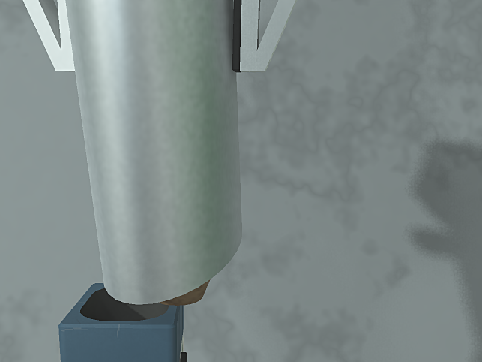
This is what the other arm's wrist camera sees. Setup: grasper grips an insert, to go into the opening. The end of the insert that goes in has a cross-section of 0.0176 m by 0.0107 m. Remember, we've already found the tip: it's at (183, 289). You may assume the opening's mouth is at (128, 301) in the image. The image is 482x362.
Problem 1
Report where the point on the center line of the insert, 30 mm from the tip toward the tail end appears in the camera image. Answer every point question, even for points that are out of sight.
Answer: (165, 73)
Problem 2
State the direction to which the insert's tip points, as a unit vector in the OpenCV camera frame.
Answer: [0.07, 0.93, 0.35]
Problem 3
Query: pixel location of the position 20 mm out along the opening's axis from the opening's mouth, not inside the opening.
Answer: (124, 172)
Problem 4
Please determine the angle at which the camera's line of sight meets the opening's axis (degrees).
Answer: 74 deg
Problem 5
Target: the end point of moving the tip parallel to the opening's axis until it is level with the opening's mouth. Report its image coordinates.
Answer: (183, 310)
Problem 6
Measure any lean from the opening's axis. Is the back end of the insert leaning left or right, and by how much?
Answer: Left, 4°
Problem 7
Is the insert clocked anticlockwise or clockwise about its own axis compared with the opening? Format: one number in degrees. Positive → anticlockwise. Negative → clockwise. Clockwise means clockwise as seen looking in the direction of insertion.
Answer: -10
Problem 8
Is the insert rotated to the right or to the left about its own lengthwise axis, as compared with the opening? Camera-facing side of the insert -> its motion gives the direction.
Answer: Left
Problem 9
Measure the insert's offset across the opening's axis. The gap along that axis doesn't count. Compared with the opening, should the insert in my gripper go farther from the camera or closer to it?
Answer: It should go farther from the camera.
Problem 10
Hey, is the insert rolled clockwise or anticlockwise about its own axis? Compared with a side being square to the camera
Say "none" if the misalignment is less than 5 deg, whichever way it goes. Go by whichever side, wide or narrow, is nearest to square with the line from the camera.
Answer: Clockwise
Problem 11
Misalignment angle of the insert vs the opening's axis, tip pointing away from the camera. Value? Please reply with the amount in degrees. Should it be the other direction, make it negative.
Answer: 7
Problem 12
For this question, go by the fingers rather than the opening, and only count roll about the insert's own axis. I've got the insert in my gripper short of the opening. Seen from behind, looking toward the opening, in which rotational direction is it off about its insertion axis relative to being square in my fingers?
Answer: Clockwise
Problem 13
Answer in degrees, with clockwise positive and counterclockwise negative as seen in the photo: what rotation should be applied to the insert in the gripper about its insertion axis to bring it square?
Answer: -3°
